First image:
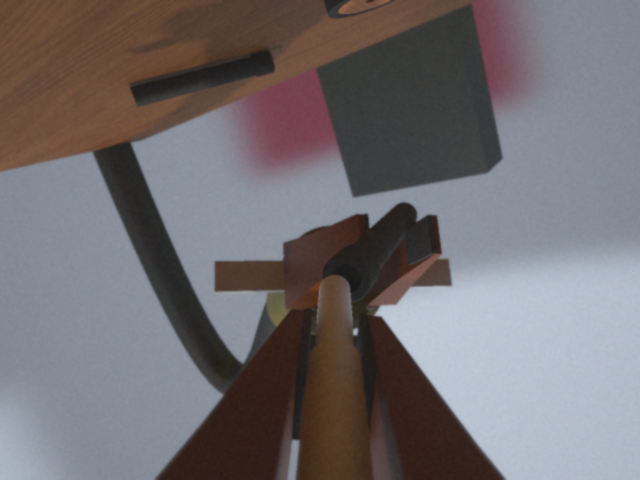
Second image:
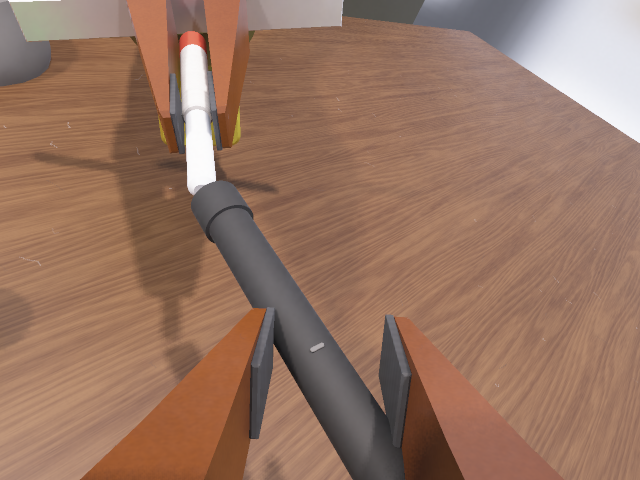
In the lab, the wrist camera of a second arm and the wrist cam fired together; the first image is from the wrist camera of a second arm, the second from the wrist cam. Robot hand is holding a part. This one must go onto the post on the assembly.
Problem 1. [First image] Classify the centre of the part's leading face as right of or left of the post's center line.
right

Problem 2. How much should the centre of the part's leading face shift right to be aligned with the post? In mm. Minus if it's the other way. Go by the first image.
-3.0

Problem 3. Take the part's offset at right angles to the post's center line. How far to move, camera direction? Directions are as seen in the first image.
1.0 mm away from the camera.

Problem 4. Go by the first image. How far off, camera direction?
1.0 mm too close to the camera.

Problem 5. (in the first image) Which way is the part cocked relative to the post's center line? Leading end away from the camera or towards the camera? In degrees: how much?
towards, 2 degrees

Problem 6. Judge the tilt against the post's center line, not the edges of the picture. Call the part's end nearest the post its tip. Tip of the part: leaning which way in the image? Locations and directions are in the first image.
Left

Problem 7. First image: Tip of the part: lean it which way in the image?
Right
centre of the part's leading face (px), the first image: (345, 279)
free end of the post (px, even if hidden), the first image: (334, 286)
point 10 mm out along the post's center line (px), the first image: (334, 273)
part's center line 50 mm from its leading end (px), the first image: (386, 234)
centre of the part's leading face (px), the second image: (214, 200)
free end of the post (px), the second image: (202, 190)
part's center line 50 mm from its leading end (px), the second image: (303, 341)
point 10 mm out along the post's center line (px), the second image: (204, 216)
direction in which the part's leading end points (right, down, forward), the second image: [-0.51, -0.66, 0.55]
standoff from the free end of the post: 2.9 mm
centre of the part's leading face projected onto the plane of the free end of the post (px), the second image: (213, 193)
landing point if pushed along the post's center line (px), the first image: (346, 283)

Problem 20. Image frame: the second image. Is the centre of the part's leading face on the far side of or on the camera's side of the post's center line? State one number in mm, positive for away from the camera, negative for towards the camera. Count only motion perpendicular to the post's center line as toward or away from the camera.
1.1

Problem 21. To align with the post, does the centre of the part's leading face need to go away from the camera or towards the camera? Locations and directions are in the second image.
towards

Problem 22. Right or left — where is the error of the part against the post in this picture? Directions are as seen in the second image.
Right

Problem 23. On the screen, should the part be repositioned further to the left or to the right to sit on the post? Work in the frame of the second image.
It should be repositioned further to the left.
